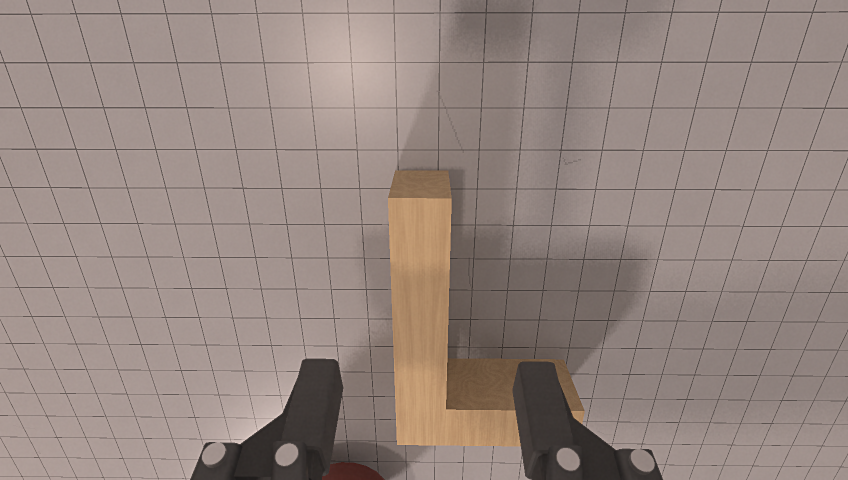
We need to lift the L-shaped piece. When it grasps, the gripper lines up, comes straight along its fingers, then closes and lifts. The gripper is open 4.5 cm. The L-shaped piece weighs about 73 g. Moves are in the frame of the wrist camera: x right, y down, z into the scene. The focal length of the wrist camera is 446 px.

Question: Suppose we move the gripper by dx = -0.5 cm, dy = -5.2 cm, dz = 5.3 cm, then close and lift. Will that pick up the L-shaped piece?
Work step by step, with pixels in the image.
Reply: Open fingertips: [353, 194] and [471, 195]
Their height above the table: 1.3 cm
Way in: clear.
The fingers overlap it by 2.2 cm from their tips.
Width at the pads: 2.1 cm
Once gripped, the pads press on it head-on.
Weight: about 73 g
Center of mass: [452, 345]
The pads can hold that.
Answer: Yes

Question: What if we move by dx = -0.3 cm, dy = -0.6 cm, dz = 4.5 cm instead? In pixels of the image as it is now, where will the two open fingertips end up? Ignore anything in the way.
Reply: [355, 319] and [480, 320]

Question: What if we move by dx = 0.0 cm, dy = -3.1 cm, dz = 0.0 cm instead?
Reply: [341, 255] and [514, 256]

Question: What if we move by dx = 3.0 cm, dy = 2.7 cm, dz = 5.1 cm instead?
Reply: [447, 405] and [568, 406]
